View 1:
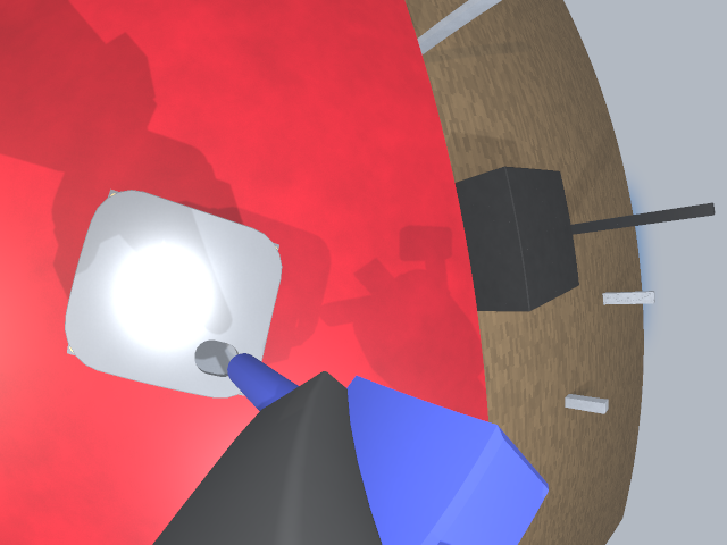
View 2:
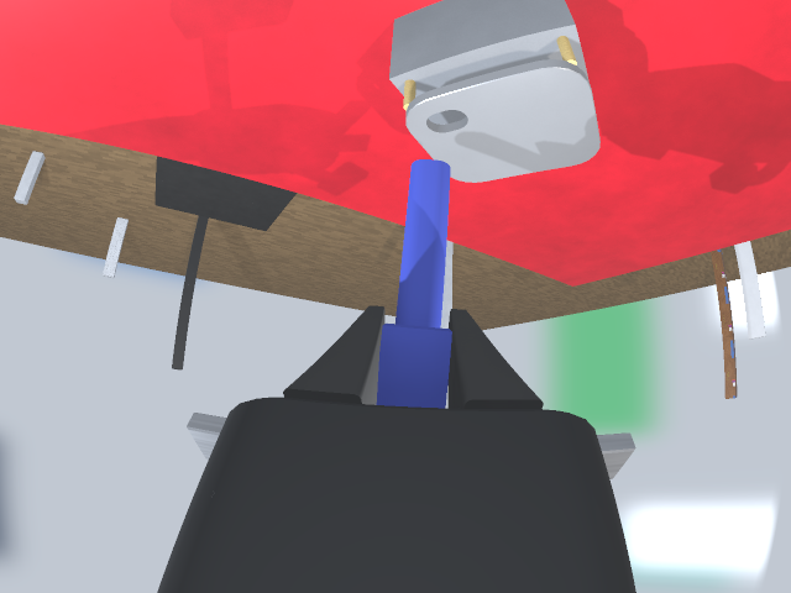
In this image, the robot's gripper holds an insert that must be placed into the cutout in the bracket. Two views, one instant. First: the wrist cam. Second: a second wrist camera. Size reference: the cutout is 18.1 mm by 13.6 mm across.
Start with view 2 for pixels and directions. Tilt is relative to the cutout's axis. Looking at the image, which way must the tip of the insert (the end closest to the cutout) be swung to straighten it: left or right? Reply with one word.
left
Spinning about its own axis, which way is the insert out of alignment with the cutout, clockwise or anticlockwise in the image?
It's out clockwise.
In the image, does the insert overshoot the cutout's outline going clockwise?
Yes.
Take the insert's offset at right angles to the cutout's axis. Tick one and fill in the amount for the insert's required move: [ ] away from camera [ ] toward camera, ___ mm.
Toward camera, 3.2 mm
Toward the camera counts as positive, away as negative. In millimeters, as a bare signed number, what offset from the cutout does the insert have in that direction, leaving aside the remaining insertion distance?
-3.2
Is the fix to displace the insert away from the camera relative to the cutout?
No
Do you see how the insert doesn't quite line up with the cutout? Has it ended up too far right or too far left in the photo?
It's ended up too far left.
